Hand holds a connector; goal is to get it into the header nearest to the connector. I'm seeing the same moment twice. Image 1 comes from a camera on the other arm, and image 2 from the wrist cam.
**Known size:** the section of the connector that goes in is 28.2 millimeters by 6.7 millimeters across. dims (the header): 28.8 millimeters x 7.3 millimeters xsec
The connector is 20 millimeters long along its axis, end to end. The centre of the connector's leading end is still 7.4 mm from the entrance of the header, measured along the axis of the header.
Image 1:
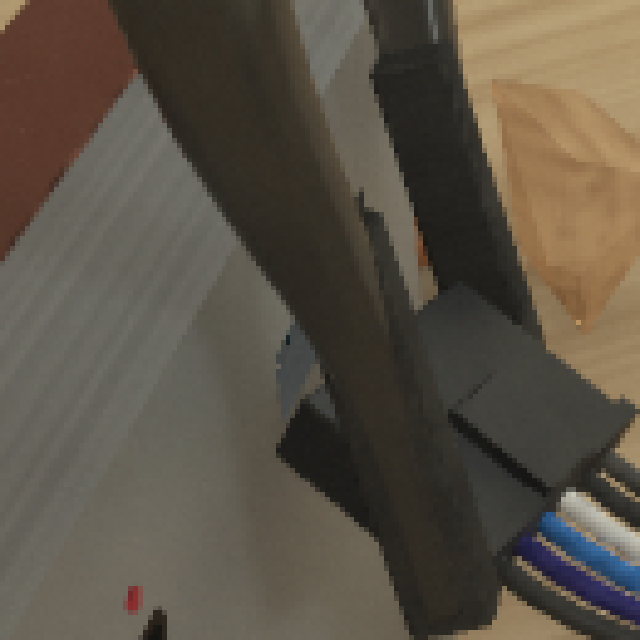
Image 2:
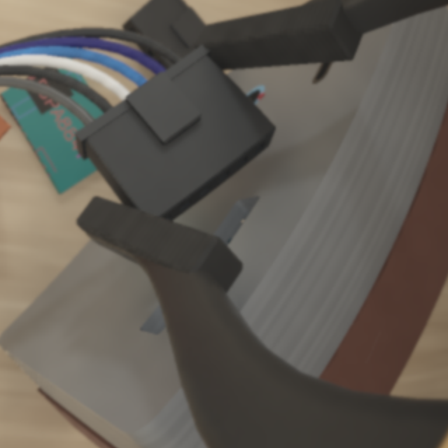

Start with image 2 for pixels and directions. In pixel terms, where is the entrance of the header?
x=203, y=263
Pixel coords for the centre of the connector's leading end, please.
x=214, y=183
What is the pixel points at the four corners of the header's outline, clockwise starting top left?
x=237, y=200, x=261, y=195, x=158, y=335, x=138, y=329
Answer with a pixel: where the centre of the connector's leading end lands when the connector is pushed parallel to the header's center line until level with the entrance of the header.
x=241, y=215
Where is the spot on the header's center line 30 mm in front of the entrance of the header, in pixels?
x=82, y=130
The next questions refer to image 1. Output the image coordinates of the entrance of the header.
x=325, y=300
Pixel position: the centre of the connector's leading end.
x=370, y=361
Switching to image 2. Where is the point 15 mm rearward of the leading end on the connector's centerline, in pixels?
x=161, y=119
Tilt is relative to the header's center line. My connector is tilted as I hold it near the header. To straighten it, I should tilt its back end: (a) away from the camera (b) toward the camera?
b
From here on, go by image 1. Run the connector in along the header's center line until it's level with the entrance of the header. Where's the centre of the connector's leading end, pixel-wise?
x=290, y=355
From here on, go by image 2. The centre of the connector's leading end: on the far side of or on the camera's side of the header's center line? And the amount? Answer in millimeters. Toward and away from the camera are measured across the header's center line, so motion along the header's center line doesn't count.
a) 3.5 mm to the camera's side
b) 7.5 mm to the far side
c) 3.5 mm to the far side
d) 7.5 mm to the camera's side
c
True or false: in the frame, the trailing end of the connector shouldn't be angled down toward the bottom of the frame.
False
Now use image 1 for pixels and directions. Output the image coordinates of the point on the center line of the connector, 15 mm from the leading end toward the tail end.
x=502, y=469
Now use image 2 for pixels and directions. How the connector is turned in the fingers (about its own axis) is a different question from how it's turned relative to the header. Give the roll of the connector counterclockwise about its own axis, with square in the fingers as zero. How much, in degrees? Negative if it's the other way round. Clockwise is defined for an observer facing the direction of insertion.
8
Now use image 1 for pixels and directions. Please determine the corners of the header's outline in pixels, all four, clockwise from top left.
x=363, y=185, x=370, y=248, x=282, y=427, x=273, y=359
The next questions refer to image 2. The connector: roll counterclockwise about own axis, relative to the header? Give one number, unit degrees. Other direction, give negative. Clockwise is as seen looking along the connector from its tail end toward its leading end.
-7
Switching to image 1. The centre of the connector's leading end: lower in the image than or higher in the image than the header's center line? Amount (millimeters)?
5.1 mm lower
